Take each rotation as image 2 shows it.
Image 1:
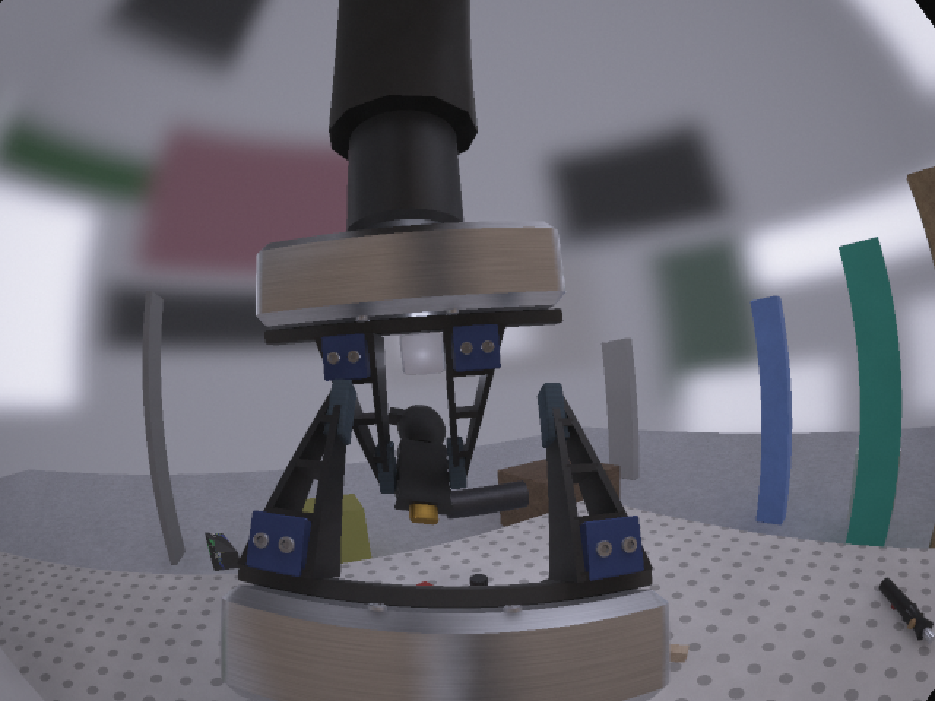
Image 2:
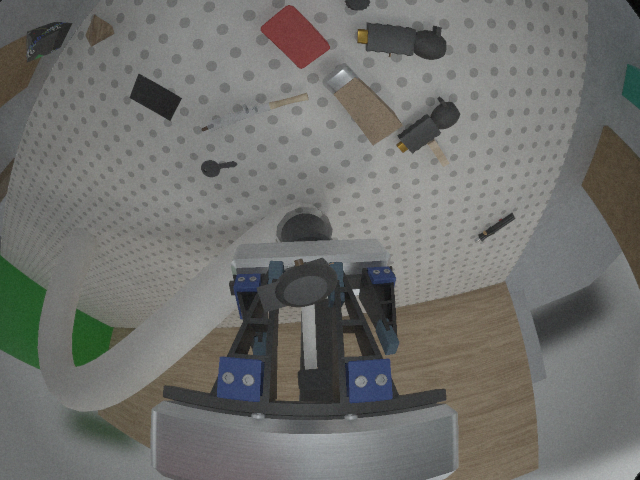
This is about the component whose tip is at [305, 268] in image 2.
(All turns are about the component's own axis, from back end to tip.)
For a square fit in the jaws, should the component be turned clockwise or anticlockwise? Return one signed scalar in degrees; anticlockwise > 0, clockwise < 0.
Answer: -18
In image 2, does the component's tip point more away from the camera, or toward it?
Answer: Away
